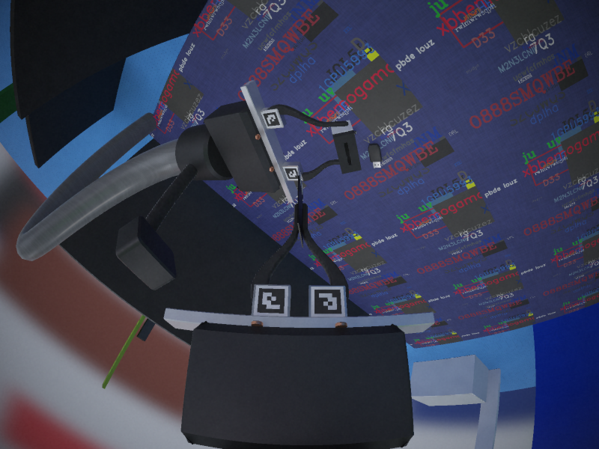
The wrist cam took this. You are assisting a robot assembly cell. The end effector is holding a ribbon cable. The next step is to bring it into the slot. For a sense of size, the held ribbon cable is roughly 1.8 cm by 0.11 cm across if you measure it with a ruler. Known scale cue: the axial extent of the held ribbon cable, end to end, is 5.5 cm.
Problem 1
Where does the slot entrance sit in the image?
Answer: [348, 154]
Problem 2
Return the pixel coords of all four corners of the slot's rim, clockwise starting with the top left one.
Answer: [343, 143], [347, 142], [351, 164], [348, 165]
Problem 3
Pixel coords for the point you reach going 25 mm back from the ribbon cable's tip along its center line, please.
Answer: [300, 201]
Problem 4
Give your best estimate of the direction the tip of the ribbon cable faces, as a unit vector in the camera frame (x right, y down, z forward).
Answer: [0.00, -0.67, 0.75]
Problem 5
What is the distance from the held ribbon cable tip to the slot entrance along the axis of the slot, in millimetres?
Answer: 21 mm
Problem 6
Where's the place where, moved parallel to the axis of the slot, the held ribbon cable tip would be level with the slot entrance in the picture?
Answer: [300, 162]
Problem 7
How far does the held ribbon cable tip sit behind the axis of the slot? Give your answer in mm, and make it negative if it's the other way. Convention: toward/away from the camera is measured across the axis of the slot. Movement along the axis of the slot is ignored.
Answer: +2
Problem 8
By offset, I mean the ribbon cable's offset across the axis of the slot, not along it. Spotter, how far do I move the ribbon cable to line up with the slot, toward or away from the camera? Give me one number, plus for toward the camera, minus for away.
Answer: +2 mm
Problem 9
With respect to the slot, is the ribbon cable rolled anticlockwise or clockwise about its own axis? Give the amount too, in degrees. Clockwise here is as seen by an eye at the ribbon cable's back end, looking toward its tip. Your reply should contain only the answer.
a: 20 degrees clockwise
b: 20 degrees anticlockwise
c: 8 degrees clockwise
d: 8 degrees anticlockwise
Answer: c
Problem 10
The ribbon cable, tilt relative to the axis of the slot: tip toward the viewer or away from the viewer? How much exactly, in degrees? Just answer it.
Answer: Away, 3 degrees
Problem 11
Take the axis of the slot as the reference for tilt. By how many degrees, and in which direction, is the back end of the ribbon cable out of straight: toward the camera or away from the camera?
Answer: 3°, toward the camera
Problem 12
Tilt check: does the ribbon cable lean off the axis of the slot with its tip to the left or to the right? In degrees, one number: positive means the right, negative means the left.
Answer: -1
